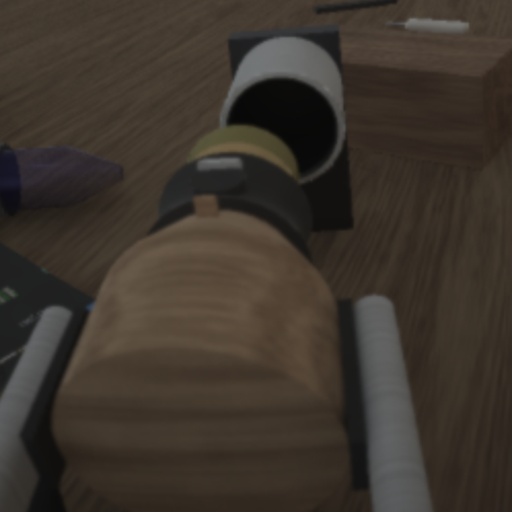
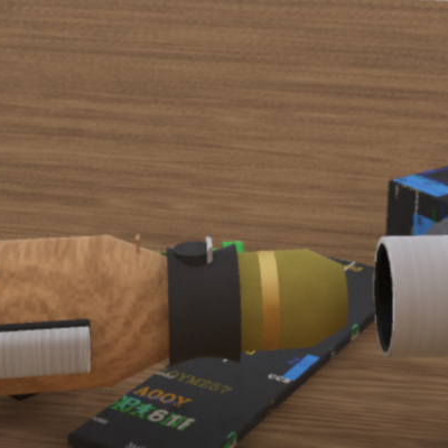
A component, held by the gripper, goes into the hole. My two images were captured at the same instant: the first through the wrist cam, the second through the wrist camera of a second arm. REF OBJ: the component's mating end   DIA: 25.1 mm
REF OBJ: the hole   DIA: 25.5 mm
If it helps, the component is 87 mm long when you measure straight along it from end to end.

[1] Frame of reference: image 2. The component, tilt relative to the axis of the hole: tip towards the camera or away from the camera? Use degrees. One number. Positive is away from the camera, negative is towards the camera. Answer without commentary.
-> 1

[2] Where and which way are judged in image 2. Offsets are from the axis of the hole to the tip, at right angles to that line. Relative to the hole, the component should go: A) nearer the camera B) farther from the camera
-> A

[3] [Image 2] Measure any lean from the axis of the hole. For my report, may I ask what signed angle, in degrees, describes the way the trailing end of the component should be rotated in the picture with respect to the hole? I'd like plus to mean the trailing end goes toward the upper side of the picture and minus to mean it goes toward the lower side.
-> +2°

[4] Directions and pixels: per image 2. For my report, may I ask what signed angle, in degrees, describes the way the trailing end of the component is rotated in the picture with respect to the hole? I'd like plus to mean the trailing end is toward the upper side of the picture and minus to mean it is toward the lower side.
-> -2°
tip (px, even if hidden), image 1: [244, 159]
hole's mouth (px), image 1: [281, 130]
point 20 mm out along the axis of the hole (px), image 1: [276, 165]
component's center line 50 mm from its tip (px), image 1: [223, 287]
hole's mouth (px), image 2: [383, 297]
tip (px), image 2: [342, 295]
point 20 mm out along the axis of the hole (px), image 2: [305, 299]
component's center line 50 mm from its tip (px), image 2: [149, 307]
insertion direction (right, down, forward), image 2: [0.99, 0.01, 0.15]
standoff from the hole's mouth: 9.2 mm
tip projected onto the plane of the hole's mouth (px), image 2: [377, 294]
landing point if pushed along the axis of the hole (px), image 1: [248, 144]

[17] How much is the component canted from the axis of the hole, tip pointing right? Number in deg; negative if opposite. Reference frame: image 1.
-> -2

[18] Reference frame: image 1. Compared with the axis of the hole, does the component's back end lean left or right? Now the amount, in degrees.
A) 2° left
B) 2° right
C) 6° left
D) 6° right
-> B
